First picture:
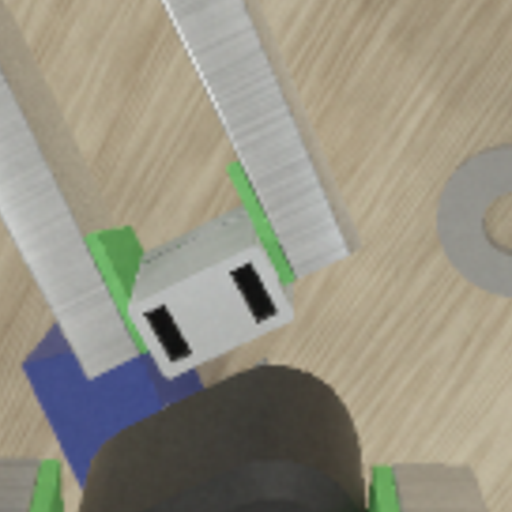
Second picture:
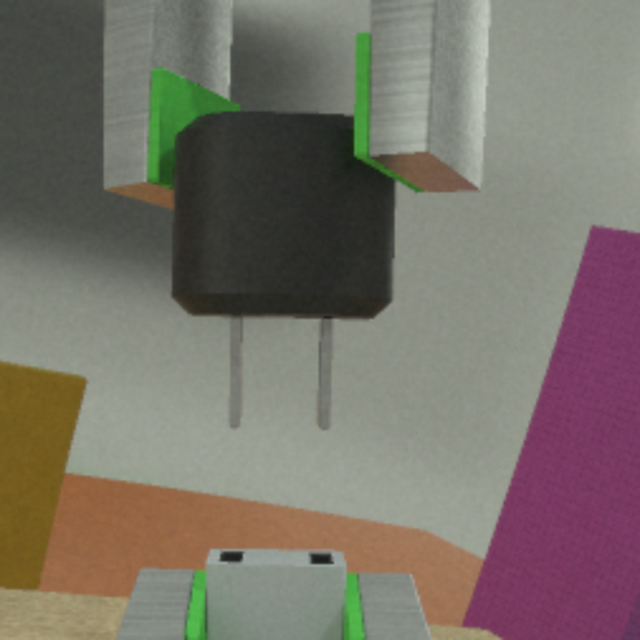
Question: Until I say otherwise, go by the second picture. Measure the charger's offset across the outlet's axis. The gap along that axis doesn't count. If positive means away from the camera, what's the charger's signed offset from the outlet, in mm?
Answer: +5.6 mm
